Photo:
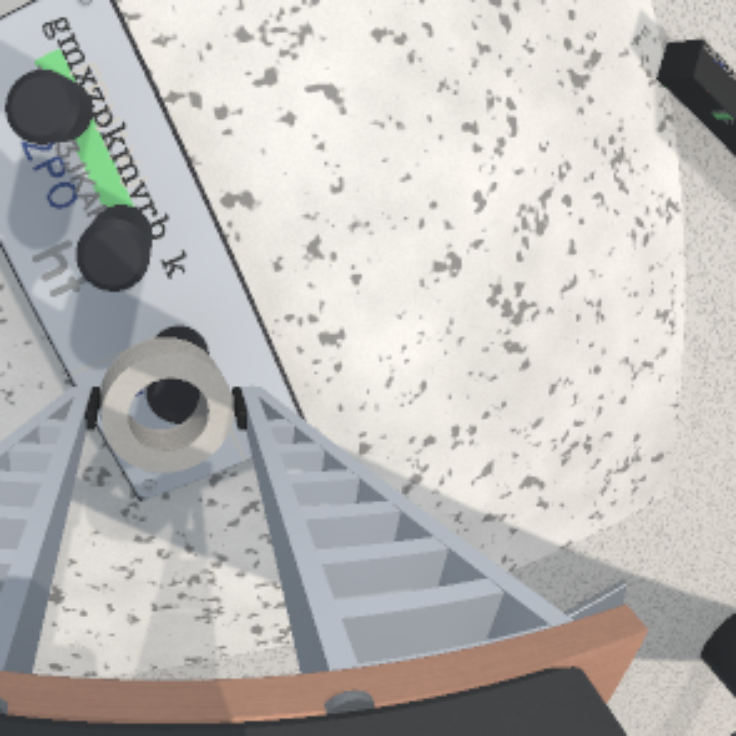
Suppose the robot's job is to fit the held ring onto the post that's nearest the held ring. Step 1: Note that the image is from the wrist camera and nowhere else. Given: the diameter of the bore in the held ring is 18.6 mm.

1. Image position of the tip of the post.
[181, 396]
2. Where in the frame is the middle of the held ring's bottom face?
[162, 396]
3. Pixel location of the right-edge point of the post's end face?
[208, 395]
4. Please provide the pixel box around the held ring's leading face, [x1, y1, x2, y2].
[99, 337, 223, 449]
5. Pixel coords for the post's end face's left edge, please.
[153, 396]
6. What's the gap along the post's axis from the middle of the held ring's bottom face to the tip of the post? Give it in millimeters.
2 mm
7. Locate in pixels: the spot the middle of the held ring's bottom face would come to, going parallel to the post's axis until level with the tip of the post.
[162, 392]
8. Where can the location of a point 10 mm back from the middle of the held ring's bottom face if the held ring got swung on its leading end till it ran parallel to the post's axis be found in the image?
[162, 413]
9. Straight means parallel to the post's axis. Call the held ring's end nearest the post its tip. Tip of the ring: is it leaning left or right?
Left.
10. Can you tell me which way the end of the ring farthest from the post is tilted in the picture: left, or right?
Right
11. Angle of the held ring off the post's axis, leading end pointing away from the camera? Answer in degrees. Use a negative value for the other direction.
0
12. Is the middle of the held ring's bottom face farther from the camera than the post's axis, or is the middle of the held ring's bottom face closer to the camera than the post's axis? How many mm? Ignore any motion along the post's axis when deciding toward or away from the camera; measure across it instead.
1 mm closer
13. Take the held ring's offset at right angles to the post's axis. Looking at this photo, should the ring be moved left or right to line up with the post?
It should be moved right.
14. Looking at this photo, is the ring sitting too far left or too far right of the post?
It's sitting too far left.
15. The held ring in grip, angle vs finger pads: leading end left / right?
Left
